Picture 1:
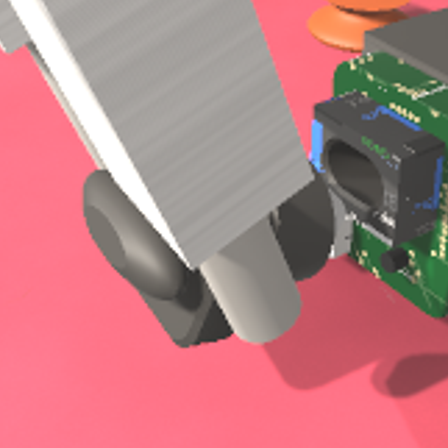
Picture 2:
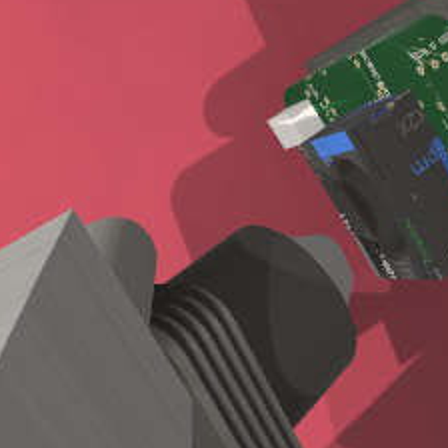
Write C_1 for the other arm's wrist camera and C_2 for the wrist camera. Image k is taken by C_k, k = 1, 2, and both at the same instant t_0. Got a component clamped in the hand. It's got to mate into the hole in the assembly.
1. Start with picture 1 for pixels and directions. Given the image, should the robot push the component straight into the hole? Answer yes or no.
No. Swing the component's tail end 11° toward the bottom of the picture and 11° to the far side, pivoting on its leading end. Roll it 11° counterclockwise, as seen from its tail end. Shift the component 0.5 cm toward the top of the picture and 0.2 cm to the far side. Then push it straight in.
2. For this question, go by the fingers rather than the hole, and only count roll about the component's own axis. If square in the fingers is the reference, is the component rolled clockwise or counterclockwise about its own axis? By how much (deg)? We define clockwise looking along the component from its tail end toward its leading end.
Clockwise, 3°
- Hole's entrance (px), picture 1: [352, 174]
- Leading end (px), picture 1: [329, 206]
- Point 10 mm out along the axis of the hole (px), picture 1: [318, 188]
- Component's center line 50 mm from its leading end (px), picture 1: [139, 231]
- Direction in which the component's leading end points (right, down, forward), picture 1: [0.70, 0.00, 0.71]
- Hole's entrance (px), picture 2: [367, 209]
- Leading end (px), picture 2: [332, 261]
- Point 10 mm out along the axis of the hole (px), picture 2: [327, 239]
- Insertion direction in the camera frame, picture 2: [0.79, -0.59, 0.19]
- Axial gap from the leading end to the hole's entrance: 1.0 cm
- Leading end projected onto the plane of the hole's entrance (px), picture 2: [373, 230]
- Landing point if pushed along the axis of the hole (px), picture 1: [363, 192]
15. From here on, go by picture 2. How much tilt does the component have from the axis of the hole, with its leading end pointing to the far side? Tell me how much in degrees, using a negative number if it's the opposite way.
14
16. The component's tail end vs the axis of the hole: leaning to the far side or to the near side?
Near side
